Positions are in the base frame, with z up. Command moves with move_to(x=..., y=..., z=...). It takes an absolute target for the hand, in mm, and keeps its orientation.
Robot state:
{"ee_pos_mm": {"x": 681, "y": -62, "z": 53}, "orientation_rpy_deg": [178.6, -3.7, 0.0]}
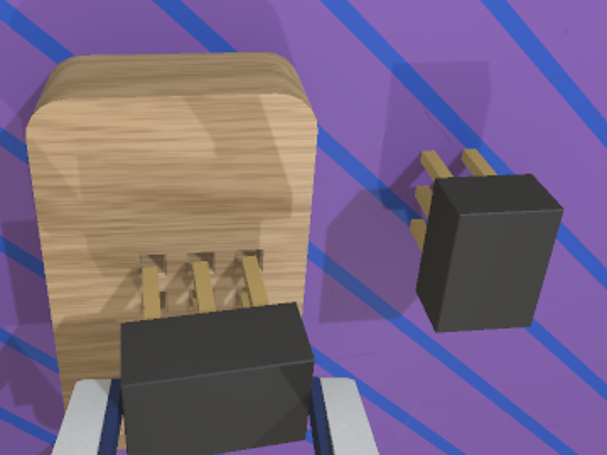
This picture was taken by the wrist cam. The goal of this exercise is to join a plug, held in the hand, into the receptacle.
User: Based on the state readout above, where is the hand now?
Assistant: {"x": 681, "y": -62, "z": 53}
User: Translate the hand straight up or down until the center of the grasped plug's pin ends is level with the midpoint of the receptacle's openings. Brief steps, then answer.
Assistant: Now at {"x": 681, "y": -62, "z": 53}
Move by {"x": 0, "y": 0, "z": -3}
x: 681 + 0 = 681
y: -62 + 0 = -62
z: 53 - 3 = 50
So: move_to(x=681, y=-62, z=50)
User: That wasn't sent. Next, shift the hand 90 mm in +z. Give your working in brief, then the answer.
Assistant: Now at {"x": 681, "y": -62, "z": 53}
Move by {"x": 0, "y": 0, "z": 90}
x: 681 + 0 = 681
y: -62 + 0 = -62
z: 53 + 90 = 143
So: move_to(x=681, y=-62, z=143)
